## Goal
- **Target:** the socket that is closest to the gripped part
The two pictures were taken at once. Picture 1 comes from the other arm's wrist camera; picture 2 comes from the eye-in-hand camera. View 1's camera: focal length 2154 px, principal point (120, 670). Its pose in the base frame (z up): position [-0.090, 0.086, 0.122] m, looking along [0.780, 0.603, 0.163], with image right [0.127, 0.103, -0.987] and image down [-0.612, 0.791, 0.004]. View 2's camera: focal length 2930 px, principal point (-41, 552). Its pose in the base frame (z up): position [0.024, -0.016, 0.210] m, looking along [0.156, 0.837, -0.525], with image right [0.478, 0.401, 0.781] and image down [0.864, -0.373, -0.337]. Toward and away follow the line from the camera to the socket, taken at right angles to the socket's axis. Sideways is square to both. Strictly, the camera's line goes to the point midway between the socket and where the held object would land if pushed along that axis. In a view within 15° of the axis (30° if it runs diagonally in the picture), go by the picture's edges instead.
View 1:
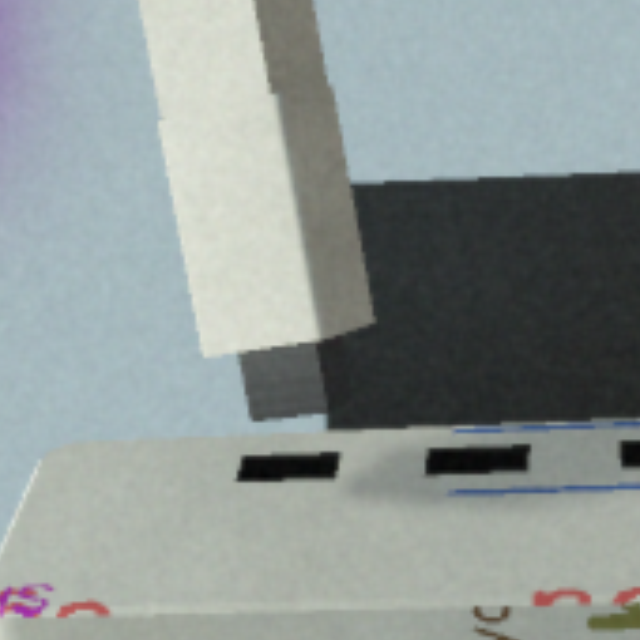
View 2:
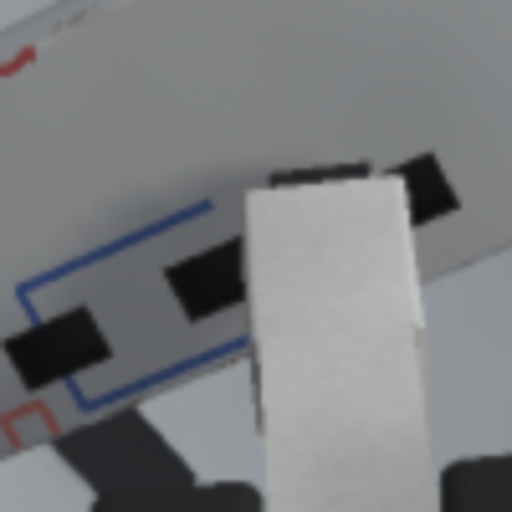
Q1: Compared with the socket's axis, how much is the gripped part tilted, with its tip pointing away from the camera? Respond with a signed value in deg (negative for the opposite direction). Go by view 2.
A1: -3.4

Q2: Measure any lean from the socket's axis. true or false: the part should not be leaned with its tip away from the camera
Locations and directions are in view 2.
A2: false

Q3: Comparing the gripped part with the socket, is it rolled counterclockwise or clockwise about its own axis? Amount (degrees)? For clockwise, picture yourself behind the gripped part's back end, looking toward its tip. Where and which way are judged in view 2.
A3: 24.1° clockwise

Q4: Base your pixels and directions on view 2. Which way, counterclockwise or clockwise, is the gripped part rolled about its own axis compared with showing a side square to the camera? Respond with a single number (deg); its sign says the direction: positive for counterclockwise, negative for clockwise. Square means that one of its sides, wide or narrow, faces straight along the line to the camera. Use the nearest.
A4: 0.0

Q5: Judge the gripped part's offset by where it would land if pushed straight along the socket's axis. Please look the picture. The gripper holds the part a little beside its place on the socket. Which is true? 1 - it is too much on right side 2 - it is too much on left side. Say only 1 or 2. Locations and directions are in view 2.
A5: 2

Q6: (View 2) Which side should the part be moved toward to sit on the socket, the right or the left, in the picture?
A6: right

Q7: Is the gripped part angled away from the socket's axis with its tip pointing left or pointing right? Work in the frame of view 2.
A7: Left

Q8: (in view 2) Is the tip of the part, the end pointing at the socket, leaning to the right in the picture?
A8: No

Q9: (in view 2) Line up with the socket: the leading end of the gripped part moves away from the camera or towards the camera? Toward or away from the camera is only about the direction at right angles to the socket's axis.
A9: Away

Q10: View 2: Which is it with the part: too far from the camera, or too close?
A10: Too close to the camera, 1 mm.

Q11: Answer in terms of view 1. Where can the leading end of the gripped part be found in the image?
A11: (302, 413)

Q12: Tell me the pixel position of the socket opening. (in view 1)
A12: (288, 467)

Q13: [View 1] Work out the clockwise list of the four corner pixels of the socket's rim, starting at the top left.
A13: (242, 455), (341, 451), (336, 479), (234, 482)

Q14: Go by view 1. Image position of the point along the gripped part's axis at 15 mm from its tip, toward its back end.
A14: (263, 204)

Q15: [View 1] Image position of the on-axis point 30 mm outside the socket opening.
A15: (250, 75)

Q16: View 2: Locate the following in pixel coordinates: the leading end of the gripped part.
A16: (321, 188)

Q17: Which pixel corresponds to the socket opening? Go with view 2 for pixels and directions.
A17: (397, 200)

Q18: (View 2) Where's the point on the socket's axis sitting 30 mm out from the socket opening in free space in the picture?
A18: (298, 371)

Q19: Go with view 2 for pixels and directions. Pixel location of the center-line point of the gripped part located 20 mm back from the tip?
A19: (338, 362)

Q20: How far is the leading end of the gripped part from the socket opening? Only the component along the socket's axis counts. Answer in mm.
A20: 7 mm

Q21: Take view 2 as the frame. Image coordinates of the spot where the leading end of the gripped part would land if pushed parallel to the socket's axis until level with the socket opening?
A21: (342, 156)

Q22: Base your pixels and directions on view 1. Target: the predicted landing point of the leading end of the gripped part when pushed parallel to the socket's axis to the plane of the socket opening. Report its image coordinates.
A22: (309, 493)

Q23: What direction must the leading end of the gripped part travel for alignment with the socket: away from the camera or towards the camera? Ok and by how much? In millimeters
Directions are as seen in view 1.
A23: 5 mm away

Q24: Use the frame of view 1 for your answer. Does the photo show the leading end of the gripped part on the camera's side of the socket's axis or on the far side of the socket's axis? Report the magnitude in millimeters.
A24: 5 mm to the camera's side

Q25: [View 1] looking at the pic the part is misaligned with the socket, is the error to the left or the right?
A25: to the right
